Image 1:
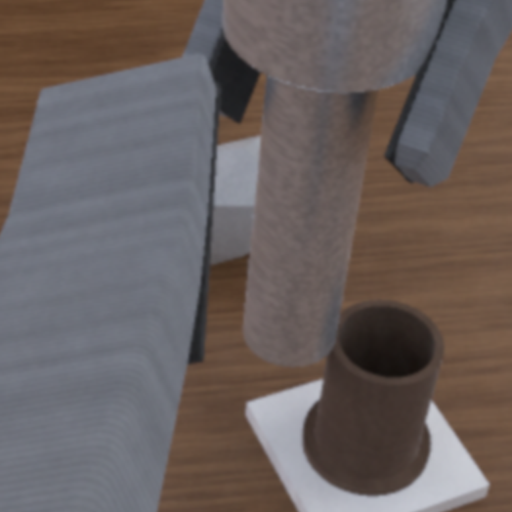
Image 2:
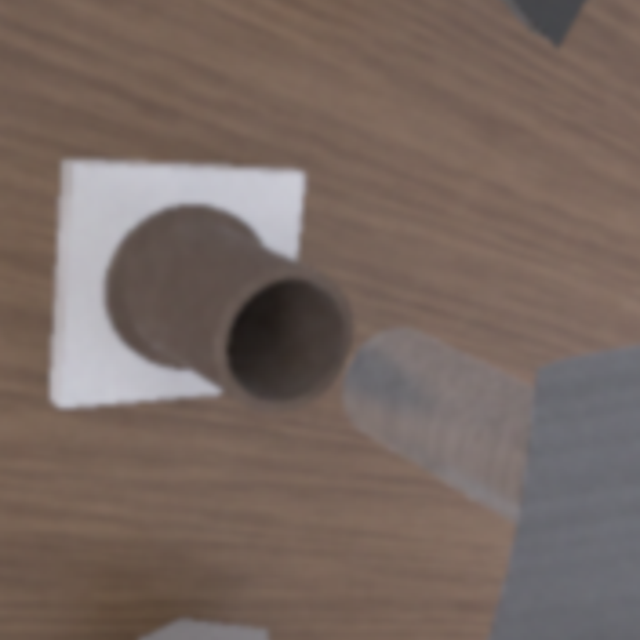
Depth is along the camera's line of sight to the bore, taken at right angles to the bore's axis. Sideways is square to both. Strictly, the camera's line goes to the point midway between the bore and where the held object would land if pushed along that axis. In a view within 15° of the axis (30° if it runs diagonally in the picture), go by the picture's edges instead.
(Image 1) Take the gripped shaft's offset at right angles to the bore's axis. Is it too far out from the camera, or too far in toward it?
Too far in toward the camera, 3.2 mm.
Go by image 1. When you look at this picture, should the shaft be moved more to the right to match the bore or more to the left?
right
